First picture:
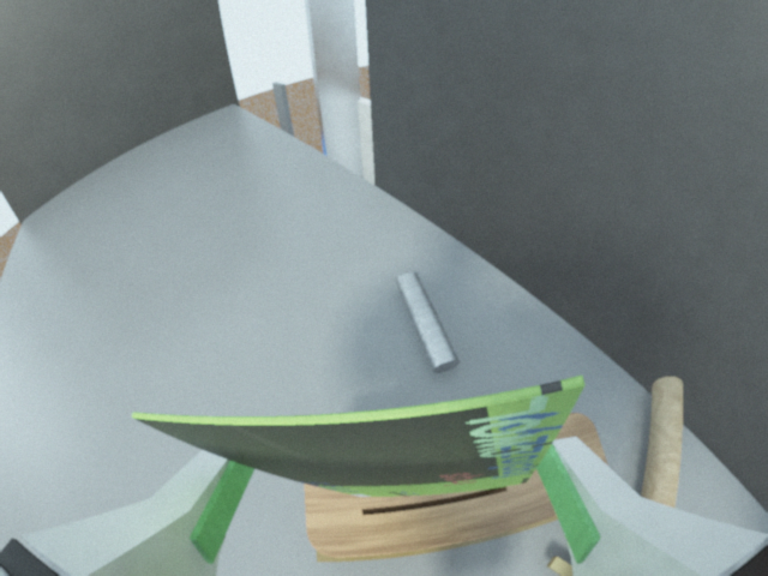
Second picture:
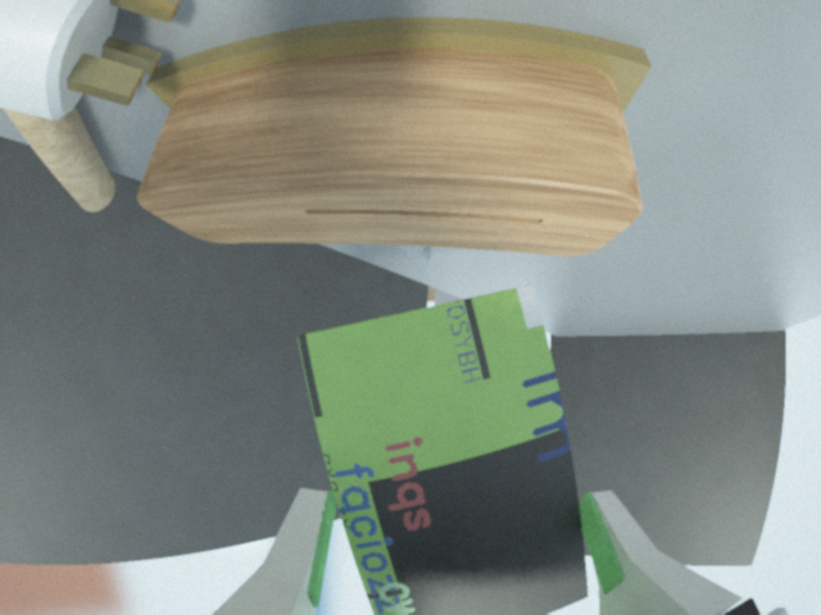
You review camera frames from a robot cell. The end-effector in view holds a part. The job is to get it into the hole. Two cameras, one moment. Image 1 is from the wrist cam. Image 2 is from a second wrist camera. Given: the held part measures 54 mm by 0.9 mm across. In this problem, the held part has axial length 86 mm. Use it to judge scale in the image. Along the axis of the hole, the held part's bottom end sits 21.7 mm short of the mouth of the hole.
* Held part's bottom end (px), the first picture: (440, 492)
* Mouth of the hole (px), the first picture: (436, 502)
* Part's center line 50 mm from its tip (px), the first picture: (392, 474)
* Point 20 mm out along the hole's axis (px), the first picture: (443, 497)
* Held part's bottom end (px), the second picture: (418, 309)
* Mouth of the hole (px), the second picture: (420, 213)
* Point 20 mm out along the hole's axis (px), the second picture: (414, 299)
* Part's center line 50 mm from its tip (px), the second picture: (468, 524)
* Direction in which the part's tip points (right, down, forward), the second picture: [-0.22, -0.96, 0.16]
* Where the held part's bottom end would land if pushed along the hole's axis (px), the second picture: (425, 216)
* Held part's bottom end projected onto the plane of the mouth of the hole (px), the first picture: (433, 498)

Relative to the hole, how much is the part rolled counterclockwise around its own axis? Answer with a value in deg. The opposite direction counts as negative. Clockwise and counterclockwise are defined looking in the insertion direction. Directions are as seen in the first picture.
-7

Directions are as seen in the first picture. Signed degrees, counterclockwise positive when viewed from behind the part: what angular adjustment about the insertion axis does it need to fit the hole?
+7

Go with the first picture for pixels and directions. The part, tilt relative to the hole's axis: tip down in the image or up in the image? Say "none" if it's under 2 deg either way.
none

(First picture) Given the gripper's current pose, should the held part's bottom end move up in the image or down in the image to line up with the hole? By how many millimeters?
Down, 1.7 mm

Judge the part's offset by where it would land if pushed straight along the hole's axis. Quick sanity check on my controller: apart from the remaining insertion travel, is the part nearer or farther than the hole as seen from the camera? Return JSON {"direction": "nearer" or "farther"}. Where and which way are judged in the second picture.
{"direction": "farther"}

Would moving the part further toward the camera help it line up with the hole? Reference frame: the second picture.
Yes

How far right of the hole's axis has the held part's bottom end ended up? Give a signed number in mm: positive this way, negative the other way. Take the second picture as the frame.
1.0

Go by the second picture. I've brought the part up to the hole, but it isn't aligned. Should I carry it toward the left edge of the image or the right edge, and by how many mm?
The left edge, 1.0 mm
